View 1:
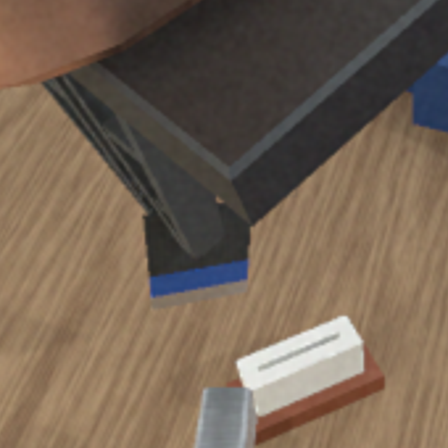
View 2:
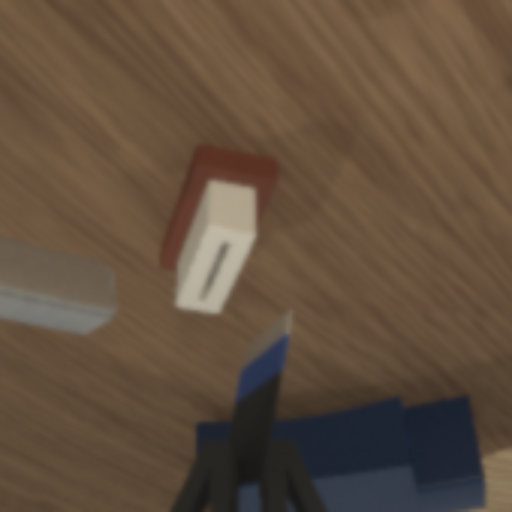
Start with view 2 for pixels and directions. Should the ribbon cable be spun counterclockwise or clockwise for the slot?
Counterclockwise
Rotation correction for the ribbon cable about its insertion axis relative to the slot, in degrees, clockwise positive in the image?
-6
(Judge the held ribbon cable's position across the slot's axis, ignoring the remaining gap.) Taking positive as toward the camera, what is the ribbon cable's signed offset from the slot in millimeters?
+14.7 mm
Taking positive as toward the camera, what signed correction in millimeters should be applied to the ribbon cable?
-14.7 mm
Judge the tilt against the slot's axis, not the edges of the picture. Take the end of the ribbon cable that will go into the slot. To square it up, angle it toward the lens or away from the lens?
Away from the lens
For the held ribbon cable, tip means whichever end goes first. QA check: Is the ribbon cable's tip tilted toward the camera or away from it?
The tip is tilted 8° toward the camera.
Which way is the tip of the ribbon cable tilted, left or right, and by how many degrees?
Right, 10 degrees
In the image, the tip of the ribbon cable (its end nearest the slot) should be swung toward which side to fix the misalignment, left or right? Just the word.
left
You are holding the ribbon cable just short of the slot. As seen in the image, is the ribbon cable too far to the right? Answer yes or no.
Yes
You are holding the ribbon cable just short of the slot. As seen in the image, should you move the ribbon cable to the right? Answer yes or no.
No
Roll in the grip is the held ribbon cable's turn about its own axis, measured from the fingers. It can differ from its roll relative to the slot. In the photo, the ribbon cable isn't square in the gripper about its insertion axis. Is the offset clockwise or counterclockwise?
Clockwise
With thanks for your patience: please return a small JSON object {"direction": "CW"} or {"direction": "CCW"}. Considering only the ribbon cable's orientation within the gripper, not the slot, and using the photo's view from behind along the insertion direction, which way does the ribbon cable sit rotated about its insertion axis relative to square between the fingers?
{"direction": "CW"}
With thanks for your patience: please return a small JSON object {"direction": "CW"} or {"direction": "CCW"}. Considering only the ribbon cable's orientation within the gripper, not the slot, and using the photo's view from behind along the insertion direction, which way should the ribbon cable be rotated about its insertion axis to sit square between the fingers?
{"direction": "CCW"}
